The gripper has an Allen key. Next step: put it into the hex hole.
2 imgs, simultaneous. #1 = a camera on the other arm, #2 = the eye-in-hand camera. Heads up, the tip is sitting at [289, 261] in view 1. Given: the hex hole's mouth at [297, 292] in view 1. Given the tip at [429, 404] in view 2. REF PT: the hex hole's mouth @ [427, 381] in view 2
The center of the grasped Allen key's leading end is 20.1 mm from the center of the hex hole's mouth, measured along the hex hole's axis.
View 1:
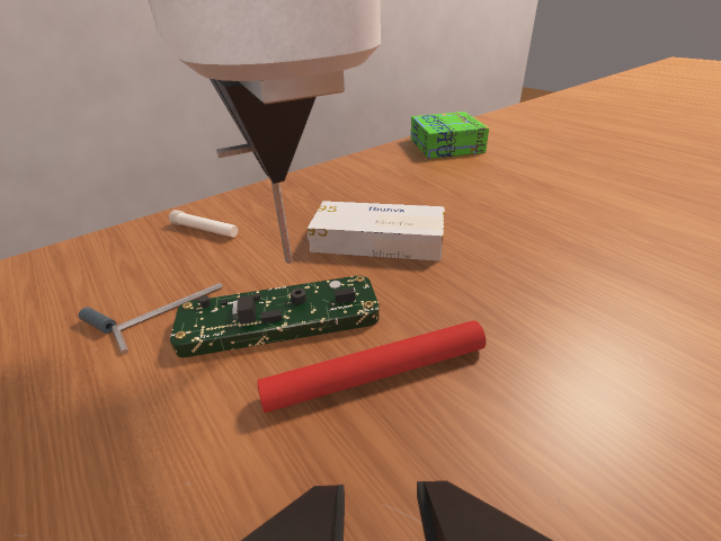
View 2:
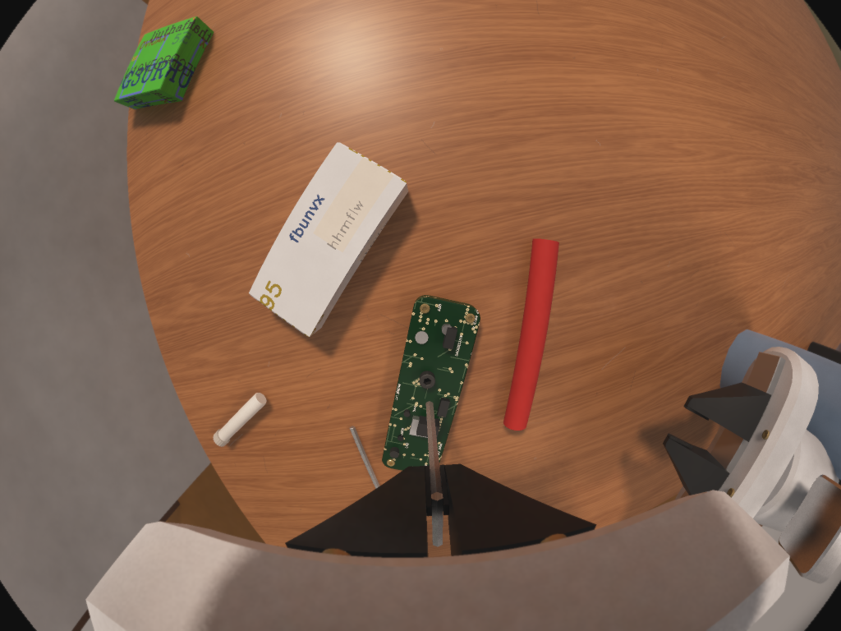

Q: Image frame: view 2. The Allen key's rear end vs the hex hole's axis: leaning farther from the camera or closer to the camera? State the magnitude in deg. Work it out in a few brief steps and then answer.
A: If it were straight, the Allen key would be seen about 28° from end-on
It's seen about 28° from end-on
Its rear end leans 28 - 28 = 0°
Answer: 0 degrees
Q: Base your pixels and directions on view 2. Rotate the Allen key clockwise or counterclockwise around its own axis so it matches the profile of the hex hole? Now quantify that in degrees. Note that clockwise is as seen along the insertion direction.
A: Can't tell exactly from this view: probably between 25 degrees clockwise and 11 degrees counterclockwise. I'd look again from closer, or from another side.
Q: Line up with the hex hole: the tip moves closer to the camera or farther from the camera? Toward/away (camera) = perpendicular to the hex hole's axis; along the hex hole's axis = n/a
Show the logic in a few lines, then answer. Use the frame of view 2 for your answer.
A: View 2: tip at [429, 404], hex hole at [427, 381]
View 1: tip at [289, 261], hex hole at [297, 292]
Let g be the gap along the axis, d the offset away from view 2's camera, and s the offset to the right in view 2
s ≈ 0.7 mm
In view 2 it looks 9.9 mm out along the axis: 0.4 g + 0.92 d = 9.9
In view 1 it looks 15.3 mm out along the axis: 0.79 g - 0.13 d - 0.59 s = 15.3
Solving: g = 20.2 mm, d = 2.0 mm
Answer: closer
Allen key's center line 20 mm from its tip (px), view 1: [282, 226]
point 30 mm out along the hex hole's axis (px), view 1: [289, 243]
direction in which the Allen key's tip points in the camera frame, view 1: [0.04, 0.80, 0.60]
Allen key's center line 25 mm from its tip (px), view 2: [431, 435]
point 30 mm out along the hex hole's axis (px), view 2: [428, 411]
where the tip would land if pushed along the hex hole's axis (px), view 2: [428, 385]
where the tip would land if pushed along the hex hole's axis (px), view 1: [294, 293]
